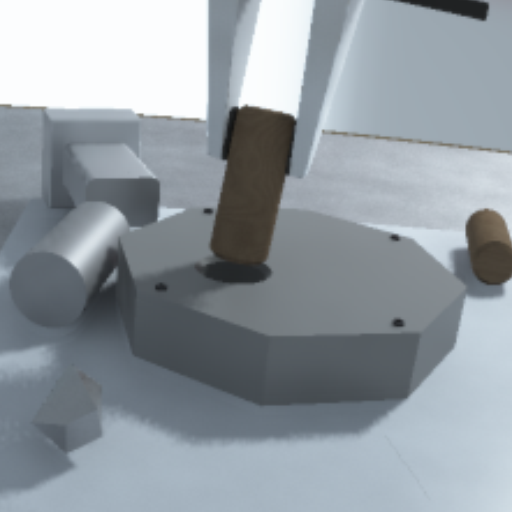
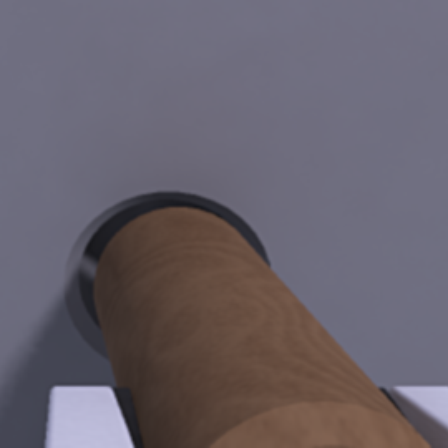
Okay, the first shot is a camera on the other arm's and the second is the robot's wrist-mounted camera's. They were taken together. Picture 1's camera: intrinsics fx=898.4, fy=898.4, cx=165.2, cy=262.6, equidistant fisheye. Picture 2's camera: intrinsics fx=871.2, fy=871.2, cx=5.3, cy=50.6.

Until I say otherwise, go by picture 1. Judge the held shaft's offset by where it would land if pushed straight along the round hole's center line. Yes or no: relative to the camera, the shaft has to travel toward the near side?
Yes
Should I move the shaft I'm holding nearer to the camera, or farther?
I should move it nearer.
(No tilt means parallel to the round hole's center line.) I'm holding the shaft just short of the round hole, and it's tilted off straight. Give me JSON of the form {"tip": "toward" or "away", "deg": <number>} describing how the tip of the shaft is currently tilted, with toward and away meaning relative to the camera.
{"tip": "toward", "deg": 9}
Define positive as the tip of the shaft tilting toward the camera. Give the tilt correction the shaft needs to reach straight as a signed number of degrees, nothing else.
-9
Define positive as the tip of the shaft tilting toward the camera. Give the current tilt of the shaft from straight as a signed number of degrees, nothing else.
9
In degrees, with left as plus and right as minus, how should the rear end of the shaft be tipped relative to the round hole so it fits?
+6°
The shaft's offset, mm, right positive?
1.0 mm
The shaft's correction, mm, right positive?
-1.0 mm
